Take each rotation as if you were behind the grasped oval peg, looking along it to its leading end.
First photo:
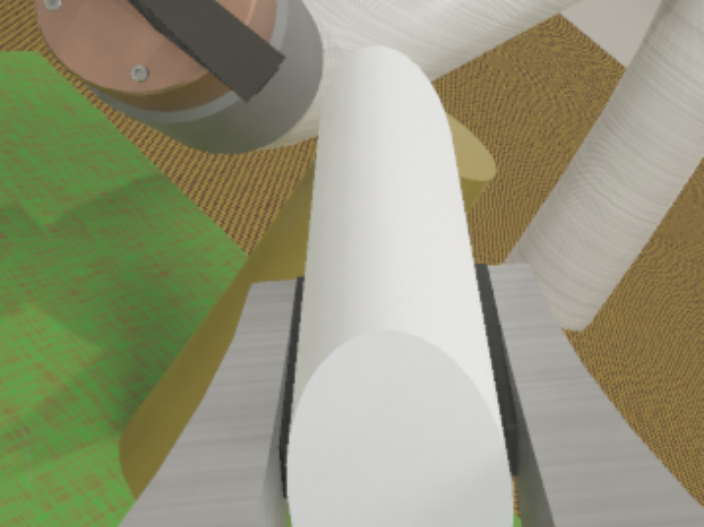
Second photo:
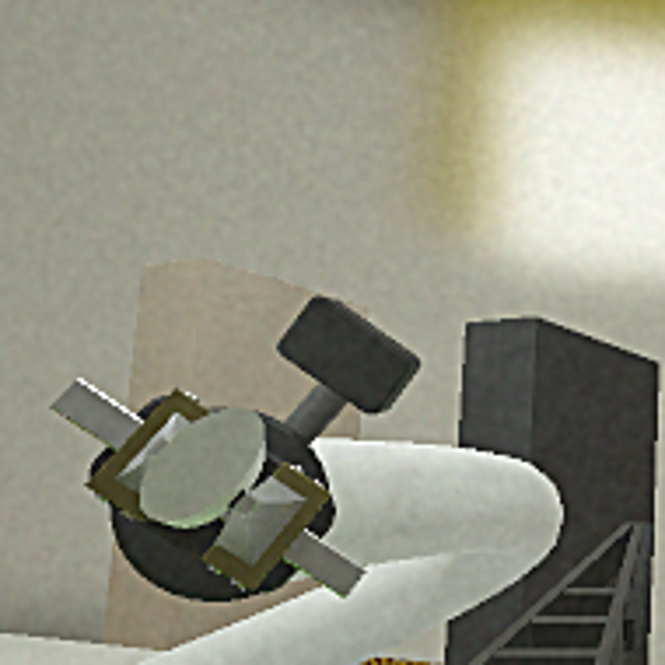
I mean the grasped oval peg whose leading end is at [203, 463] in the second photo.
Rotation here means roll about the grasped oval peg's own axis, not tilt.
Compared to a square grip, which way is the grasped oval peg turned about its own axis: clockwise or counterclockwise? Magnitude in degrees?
Counterclockwise, 5 deg
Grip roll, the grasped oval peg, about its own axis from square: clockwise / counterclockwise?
Counterclockwise
